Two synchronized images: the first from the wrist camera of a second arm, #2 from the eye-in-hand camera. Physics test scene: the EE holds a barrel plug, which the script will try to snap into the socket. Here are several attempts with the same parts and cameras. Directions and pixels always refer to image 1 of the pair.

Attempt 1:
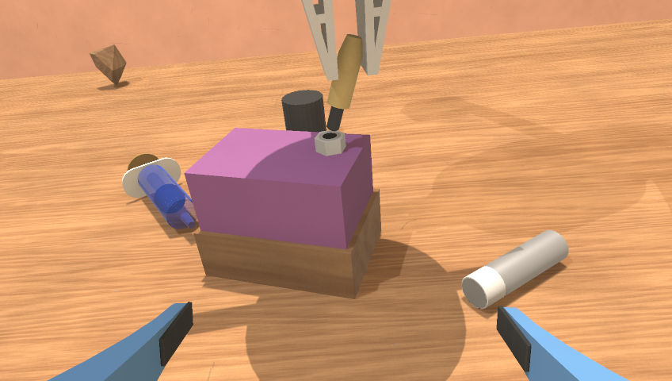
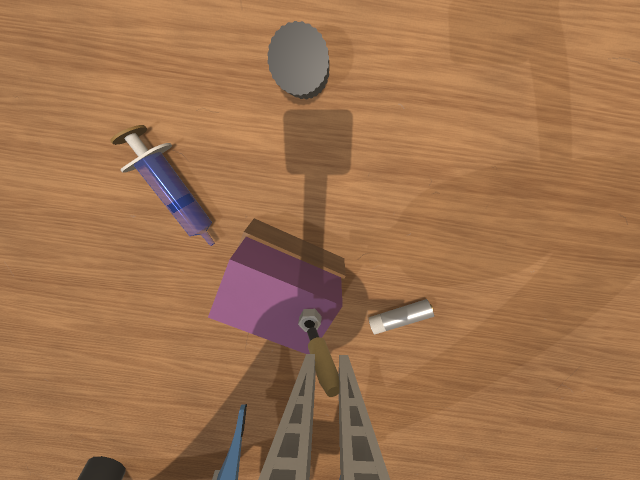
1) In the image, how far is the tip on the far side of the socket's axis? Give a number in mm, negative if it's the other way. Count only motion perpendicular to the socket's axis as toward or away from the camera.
-1.1

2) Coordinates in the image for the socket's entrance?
(329, 135)

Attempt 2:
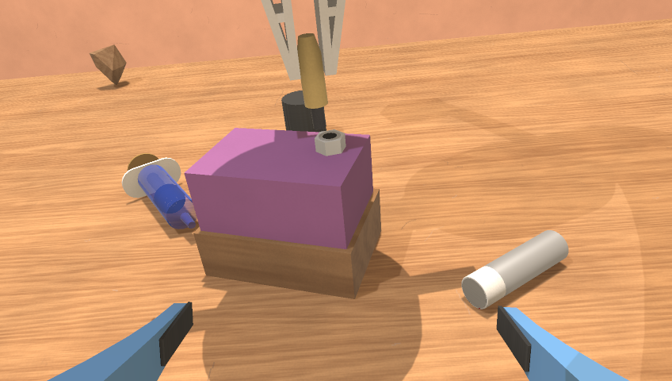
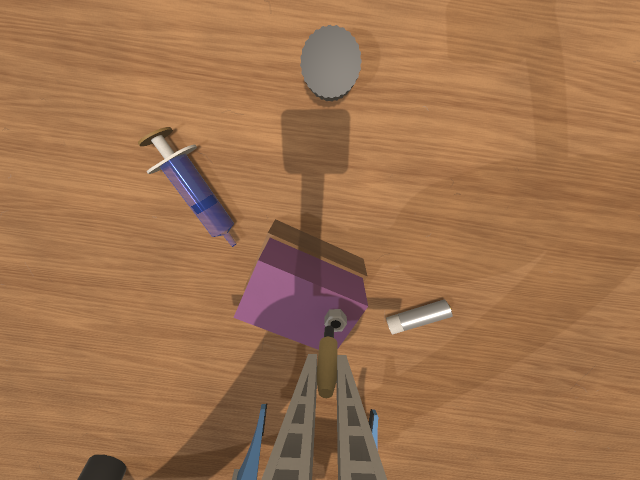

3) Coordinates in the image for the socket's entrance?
(329, 135)
